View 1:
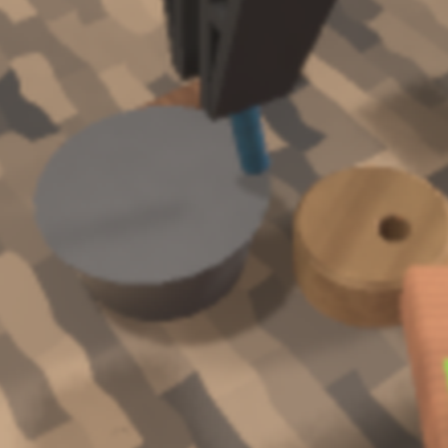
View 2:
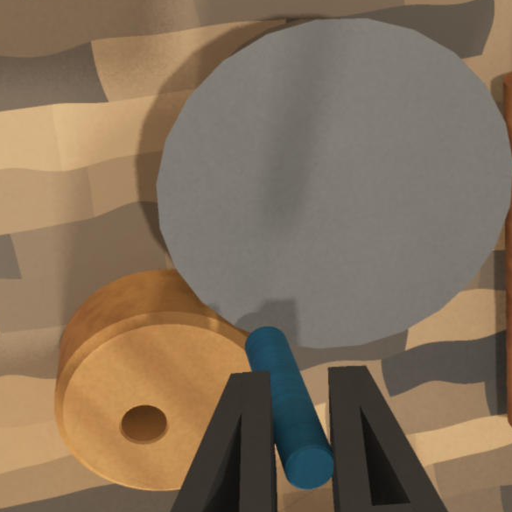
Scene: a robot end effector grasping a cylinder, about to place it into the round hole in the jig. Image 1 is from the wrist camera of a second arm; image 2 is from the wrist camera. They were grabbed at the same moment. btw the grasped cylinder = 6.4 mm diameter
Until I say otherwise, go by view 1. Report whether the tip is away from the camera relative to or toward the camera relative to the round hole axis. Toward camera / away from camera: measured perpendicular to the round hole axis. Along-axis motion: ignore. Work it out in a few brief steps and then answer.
View 1: tip at [255, 165], round hole at [393, 228]
View 2: tip at [265, 344], round hole at [144, 424]
Let g be the gap along the axis, d the offset away from view 1's camera, and s the offset to the right in view 1
s ≈ -30.6 mm
In view 1 it looks 10.7 mm out along the axis: 0.64 g + 0.76 d + 0.08 s = 10.7
In view 2 it looks 17.9 mm across the axis (right is positive): 0.89 d - 0.46 s = 17.9
Solving: g = 15.4 mm, d = 4.3 mm
=> away
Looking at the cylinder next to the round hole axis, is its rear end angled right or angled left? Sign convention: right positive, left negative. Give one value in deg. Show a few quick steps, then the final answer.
Tip at [255, 165]
10 mm back along its center line: [248, 132]
If it were straight, that would be at [253, 132]
The difference has a component of 5.3 px left
At about 4.72 px/mm, that's 5.3 / 4.72 = 1.1 mm
Its rear end leans asin(1.1 / 10) = 6° that way, so its tip points right
=> -6
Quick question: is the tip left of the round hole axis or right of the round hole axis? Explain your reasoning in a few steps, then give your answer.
Tip at [255, 165], round hole at [393, 228]
Gap along the axis ≈ 15.5 mm
Pushed straight in, it lands at [258, 211]
Its miss has a component of 134.7 px left
Scale that way ≈ 4.4 px/mm
Offset = 134.7 / 4.4 = 30.6 mm
=> left
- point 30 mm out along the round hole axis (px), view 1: [402, 133]
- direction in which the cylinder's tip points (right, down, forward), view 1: [0.16, 0.66, 0.73]
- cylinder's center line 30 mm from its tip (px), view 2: [304, 450]
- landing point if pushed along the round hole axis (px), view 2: [255, 293]
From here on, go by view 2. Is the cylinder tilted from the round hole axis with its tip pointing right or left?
left
